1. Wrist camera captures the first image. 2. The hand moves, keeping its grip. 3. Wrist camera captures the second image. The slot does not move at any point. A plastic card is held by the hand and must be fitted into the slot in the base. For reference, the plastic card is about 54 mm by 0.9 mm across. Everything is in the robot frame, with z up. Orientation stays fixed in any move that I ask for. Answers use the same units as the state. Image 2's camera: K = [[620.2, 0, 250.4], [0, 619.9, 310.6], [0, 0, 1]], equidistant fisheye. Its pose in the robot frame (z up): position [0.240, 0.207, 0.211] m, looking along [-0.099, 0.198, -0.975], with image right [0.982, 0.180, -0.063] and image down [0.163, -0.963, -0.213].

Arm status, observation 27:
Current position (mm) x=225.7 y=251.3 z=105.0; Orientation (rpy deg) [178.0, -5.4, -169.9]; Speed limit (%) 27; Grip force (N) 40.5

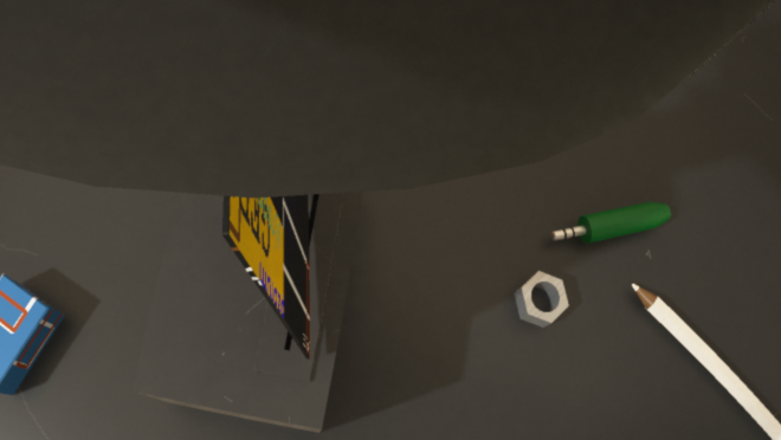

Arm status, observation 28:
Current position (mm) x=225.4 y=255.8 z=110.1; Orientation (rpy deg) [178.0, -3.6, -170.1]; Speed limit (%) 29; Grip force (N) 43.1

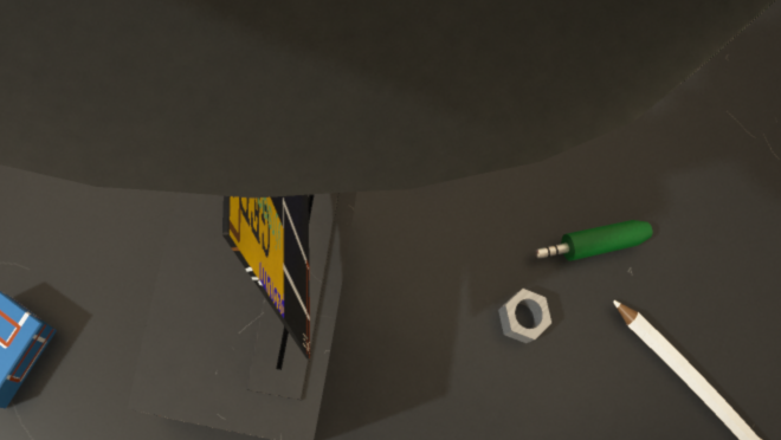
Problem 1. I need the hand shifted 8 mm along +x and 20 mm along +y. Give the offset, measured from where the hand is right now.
x=8.0 y=20.0 z=0.0
